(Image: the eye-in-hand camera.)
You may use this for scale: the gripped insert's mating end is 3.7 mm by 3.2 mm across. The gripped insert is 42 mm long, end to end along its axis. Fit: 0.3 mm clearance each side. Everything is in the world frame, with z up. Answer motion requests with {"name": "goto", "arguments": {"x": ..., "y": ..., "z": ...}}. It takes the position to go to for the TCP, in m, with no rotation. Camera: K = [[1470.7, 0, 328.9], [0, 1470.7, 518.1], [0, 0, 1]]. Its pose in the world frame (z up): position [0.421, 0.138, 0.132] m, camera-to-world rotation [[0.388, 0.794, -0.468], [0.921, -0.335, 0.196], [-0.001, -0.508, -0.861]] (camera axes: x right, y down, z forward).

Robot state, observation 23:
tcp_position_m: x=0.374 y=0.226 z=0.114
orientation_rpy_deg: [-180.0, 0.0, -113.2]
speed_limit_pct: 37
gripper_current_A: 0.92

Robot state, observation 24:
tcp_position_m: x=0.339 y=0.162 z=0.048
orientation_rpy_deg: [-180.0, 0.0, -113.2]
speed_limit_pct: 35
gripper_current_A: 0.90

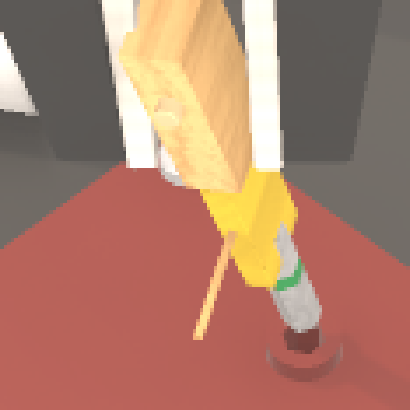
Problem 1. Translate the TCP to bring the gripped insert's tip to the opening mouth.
{"name": "goto", "arguments": {"x": 0.339, "y": 0.162, "z": 0.045}}
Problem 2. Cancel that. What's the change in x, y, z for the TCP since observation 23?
x=-0.035 y=-0.064 z=-0.066
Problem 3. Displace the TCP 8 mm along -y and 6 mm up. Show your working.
Now at x=0.339 y=0.162 z=0.048
Move by x=0.000 y=-0.008 z=0.006
x: 0.339 + 0.000 = 0.339
y: 0.162 - 0.008 = 0.154
z: 0.048 + 0.006 = 0.054
Final answer: {"name": "goto", "arguments": {"x": 0.339, "y": 0.154, "z": 0.054}}
